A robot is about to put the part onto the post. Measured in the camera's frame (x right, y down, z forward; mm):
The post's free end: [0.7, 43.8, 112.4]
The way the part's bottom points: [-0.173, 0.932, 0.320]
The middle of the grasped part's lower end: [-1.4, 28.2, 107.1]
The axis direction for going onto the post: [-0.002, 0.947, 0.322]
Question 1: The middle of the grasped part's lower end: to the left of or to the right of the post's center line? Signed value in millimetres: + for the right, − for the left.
-2.1
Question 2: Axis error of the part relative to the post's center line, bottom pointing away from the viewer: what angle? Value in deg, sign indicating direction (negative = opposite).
0
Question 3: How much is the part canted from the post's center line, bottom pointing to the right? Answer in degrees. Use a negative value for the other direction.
-10
